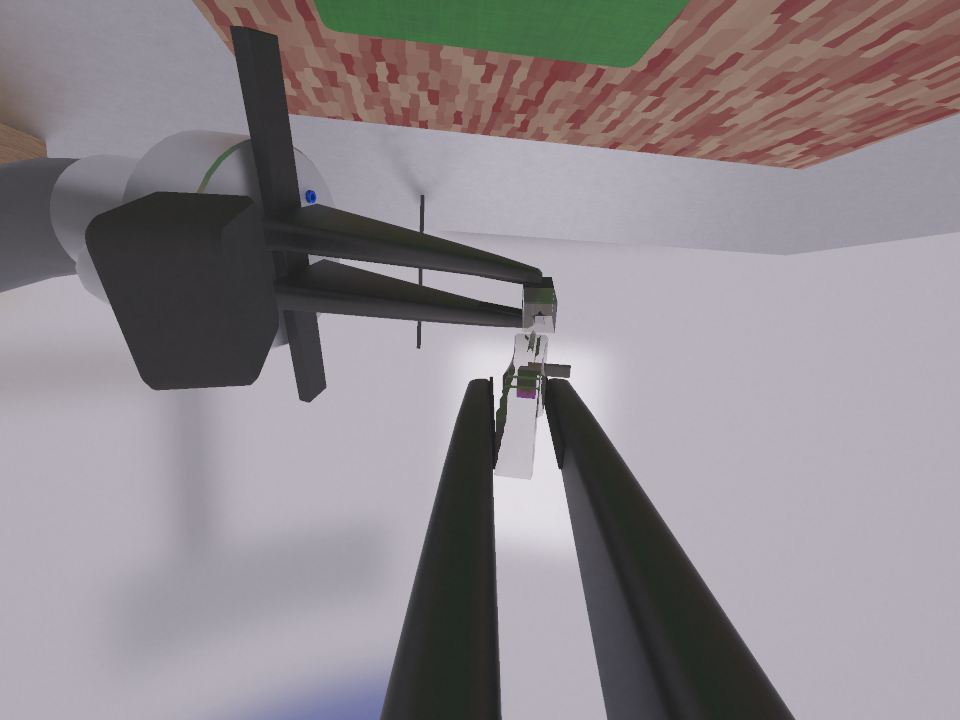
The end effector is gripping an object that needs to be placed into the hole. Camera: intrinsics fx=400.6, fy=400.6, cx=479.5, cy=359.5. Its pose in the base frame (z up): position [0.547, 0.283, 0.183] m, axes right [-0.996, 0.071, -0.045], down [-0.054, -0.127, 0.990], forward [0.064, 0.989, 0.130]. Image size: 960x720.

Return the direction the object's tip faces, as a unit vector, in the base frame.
[-0.10, 0.96, -0.25]

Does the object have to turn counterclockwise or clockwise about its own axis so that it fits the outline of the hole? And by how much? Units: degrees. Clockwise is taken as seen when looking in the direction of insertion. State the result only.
0°

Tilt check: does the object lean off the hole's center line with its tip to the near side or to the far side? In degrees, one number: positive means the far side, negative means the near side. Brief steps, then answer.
Tip at [533, 336]
50 mm back along its center line: [515, 438]
If it were straight, that would be at [542, 476]
The difference has a component of 35.9 px to the near side
At about 4.77 px/mm, that's 35.9 / 4.77 = 7.5 mm
Its tail end leans asin(7.5 / 50) = 9° that way, so its tip points to the far side
=> 9

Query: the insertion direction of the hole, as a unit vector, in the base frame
[0.00, 0.92, -0.38]

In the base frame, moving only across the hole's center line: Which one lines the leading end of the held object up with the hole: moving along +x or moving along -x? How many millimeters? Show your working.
Move right ≈ 2.3 mm, along [-0.99, -0.06, -0.15]
Move to the far side ≈ 0.3 mm, along [-0.17, 0.38, 0.91]
x: 2.3 × -0.99 + 0.3 × -0.17 = -2.3 mm
=> 2.3 mm -x
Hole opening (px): [539, 318]
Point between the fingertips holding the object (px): [518, 386]
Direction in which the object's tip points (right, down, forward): [0.17, -0.37, 0.91]
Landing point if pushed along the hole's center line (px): [531, 318]
